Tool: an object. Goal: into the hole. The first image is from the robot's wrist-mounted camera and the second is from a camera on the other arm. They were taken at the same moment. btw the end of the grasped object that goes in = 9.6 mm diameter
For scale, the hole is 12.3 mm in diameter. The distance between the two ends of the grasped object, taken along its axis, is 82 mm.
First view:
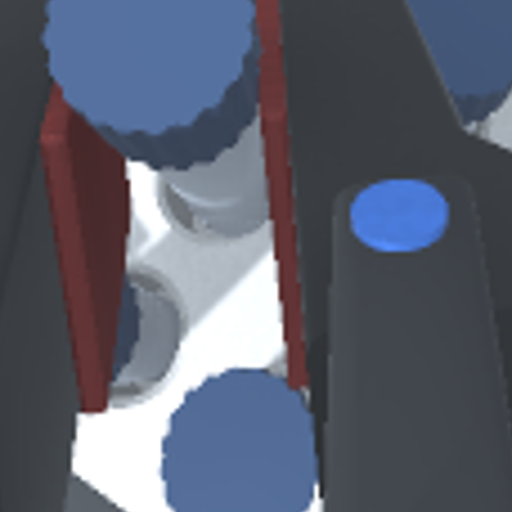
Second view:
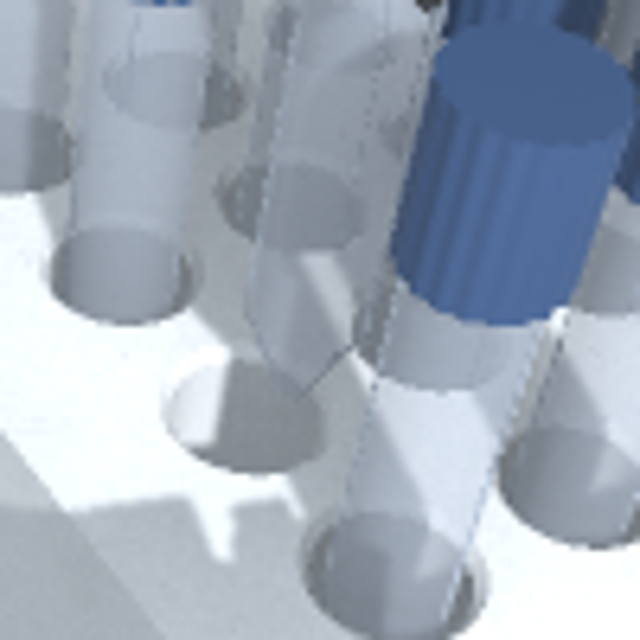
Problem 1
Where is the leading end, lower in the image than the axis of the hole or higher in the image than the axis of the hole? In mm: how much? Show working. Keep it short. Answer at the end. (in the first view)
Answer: Leading end at (240, 199), hole at (215, 178)
Gap along the axis ≈ 0.7 mm
Pushed straight in, it lands at (240, 200)
Its miss has a component of 21.3 px toward the bottom of the picture
Scale that way ≈ 9.31 px/mm
Offset = 21.3 / 9.31 = 2.3 mm
=> 2.3 mm lower
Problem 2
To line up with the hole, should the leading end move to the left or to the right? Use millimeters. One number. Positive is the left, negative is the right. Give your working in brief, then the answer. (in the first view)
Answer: Leading end at (240, 199), hole at (215, 178)
Gap along the axis ≈ 0.7 mm
Pushed straight in, it lands at (240, 200)
Its miss has a component of 25.6 px to the right
Scale that way ≈ 8.67 px/mm
Offset = 25.6 / 8.67 = 3.0 mm
=> 3.0
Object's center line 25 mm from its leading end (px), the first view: (223, 167)
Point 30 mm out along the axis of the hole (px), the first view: (189, 135)
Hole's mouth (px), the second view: (248, 407)
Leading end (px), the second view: (290, 388)
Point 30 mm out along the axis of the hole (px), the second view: (305, 110)
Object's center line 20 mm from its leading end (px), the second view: (330, 199)
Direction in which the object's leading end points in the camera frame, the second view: [-0.07, 0.71, 0.70]
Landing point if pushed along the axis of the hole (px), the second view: (289, 395)
